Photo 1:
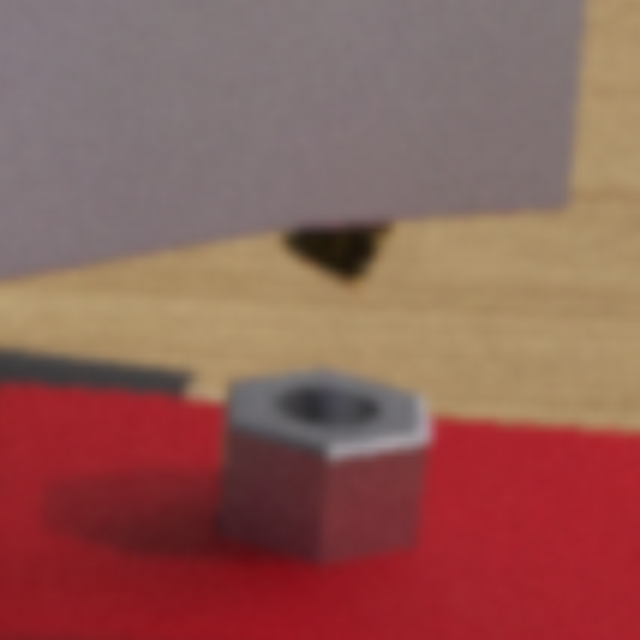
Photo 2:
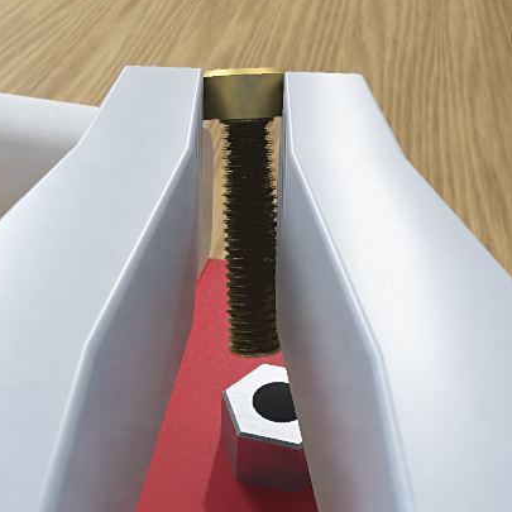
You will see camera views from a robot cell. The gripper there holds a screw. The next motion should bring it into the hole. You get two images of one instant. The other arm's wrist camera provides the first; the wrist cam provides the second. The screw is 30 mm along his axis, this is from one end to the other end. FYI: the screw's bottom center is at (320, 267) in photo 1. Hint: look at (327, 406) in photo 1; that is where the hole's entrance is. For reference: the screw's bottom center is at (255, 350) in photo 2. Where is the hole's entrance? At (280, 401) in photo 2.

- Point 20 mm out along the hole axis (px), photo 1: (357, 80)
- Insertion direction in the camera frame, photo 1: [-0.13, 0.92, 0.36]
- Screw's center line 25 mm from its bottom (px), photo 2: (246, 115)
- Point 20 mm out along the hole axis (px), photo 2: (291, 253)
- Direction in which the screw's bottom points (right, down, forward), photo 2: [0.04, 1.00, 0.07]
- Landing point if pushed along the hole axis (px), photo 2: (253, 402)
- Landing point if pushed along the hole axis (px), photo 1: (309, 386)
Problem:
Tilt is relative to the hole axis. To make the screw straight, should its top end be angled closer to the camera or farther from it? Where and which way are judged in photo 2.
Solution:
It should be angled closer to the camera.
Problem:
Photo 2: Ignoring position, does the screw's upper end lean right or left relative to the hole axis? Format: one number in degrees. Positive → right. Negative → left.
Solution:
-6
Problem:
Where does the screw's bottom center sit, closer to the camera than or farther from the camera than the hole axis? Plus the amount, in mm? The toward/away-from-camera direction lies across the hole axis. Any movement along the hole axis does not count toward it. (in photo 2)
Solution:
Closer, 0.5 mm
